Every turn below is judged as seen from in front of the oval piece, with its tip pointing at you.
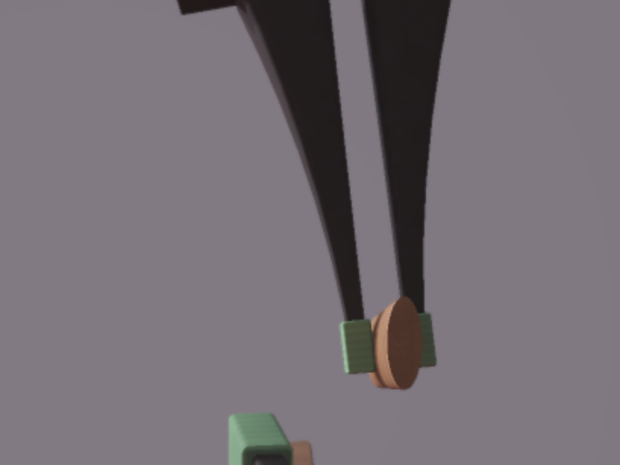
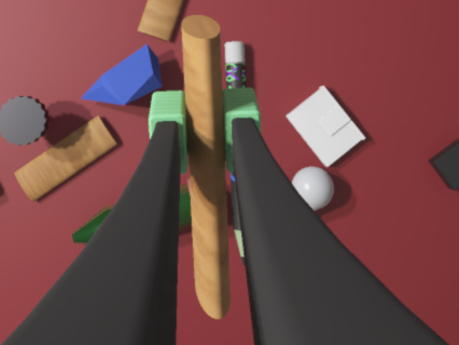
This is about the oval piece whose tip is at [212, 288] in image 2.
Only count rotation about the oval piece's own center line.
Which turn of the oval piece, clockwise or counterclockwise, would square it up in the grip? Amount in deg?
6° counterclockwise
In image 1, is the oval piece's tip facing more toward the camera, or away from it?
Toward
